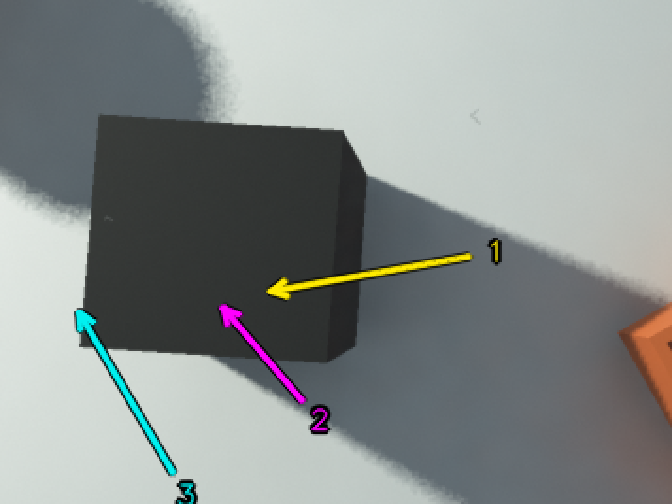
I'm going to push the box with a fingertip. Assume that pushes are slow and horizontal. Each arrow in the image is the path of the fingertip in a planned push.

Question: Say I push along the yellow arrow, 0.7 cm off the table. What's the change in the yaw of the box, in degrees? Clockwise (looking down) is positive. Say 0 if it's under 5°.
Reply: 29
